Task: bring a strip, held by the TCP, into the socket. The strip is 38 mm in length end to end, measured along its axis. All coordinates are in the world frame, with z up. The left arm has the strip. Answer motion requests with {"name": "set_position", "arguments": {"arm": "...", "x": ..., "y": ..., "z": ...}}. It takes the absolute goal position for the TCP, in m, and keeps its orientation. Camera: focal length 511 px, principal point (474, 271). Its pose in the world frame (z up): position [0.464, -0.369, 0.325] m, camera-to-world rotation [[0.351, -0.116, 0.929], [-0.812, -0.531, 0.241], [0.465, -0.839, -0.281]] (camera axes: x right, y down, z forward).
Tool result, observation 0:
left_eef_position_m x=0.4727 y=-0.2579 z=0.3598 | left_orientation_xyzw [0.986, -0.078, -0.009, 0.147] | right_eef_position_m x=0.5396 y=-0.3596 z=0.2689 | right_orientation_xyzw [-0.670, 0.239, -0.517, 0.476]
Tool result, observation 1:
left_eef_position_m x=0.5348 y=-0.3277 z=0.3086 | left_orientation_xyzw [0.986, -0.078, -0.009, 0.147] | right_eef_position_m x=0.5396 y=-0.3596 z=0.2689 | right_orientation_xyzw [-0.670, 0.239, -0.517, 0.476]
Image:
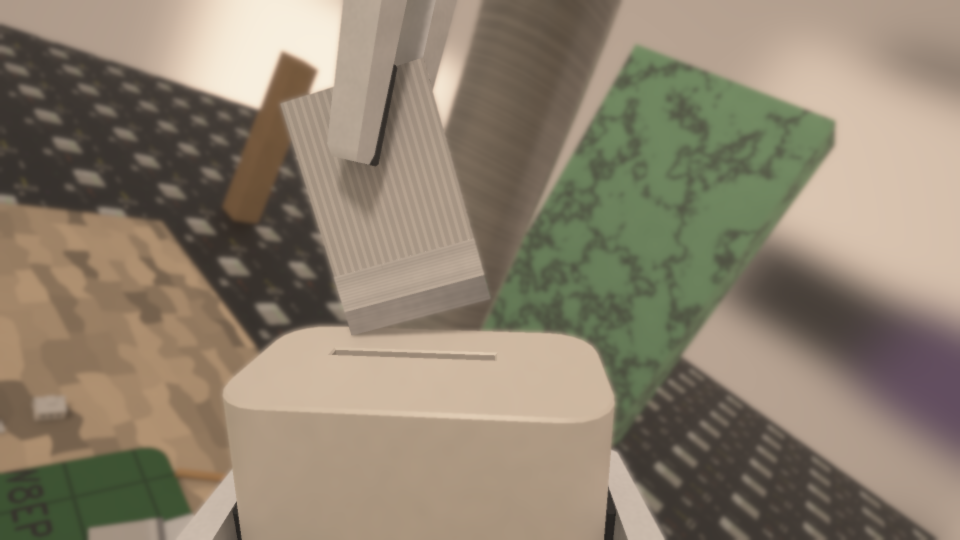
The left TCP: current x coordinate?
0.5348 m
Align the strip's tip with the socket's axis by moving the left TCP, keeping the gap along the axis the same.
{"name": "set_position", "arguments": {"arm": "left", "x": 0.5284, "y": -0.3298, "z": 0.3087}}
